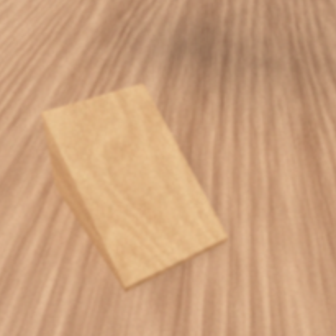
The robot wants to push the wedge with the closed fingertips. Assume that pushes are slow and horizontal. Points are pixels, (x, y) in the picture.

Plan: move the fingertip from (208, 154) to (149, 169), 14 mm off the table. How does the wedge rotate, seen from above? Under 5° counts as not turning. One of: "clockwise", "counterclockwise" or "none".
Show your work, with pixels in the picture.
In the picture, it goes mostly left.
The center of mass is at (124, 176).
The push's line passes through the center of mass.
Pushing left, through the center of mass, slides it with almost no turn.
Answer: none
